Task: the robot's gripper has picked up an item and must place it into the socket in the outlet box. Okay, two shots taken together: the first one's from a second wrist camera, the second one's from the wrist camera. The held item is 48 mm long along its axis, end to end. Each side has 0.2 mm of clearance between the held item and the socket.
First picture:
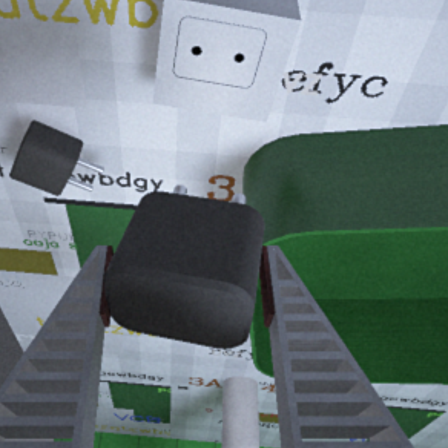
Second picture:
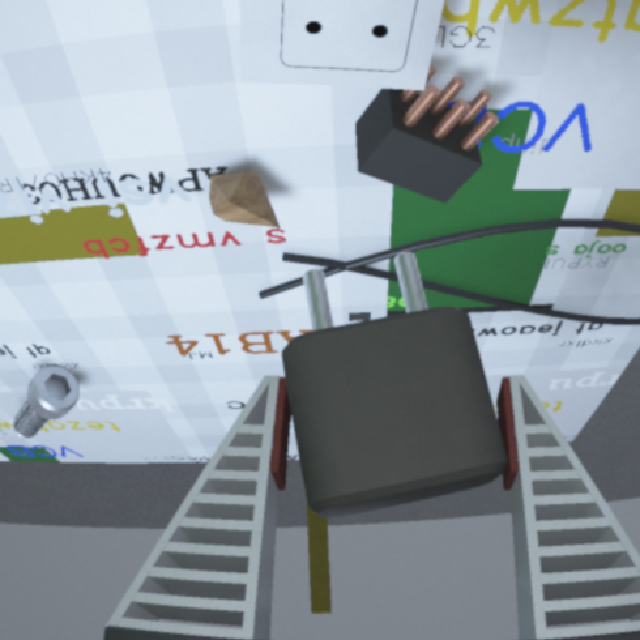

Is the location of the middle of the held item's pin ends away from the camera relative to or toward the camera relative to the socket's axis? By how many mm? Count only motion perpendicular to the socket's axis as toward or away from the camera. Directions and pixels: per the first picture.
0.1 mm away

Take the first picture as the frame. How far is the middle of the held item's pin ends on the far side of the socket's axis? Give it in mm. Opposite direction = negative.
0.1

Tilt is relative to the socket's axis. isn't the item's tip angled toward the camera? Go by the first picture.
no

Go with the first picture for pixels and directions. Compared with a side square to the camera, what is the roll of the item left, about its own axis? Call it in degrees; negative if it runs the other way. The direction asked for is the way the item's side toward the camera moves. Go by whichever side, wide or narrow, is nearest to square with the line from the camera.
9

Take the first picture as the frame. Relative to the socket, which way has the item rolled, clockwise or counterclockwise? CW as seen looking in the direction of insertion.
Counterclockwise

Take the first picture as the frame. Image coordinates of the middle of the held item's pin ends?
(210, 193)

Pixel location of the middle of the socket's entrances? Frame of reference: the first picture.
(218, 54)

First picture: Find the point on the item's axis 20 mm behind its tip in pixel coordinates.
(198, 235)

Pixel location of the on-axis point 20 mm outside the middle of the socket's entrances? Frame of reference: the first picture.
(216, 80)

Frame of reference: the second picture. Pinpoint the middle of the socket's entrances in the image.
(346, 29)

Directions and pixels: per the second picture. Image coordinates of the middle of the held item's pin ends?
(358, 264)

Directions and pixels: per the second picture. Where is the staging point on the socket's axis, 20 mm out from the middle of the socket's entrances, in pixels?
(348, 71)

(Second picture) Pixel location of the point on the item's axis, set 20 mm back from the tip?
(378, 355)

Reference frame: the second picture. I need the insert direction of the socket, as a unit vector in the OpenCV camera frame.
[-0.07, -0.85, 0.53]

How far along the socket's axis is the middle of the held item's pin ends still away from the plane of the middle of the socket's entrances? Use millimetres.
83.2 mm

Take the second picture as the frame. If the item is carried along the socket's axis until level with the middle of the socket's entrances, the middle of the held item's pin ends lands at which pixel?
(346, 28)

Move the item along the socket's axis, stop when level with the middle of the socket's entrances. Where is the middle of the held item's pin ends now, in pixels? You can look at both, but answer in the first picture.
(218, 54)
